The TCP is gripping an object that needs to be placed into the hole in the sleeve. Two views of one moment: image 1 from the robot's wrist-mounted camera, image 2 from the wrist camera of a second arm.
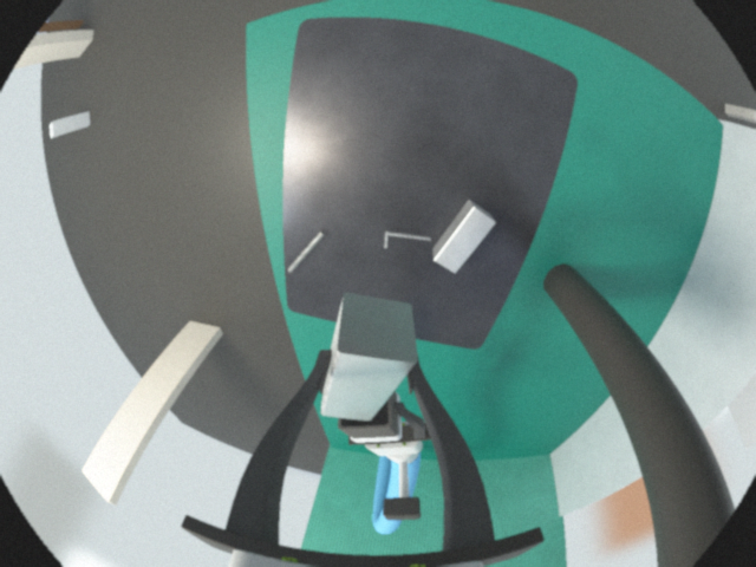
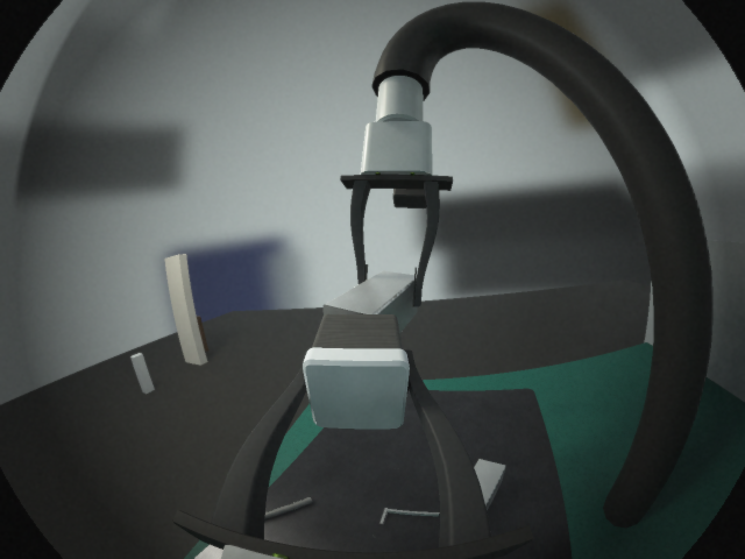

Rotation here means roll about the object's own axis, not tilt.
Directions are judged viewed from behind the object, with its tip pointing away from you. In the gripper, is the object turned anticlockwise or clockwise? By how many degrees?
0°
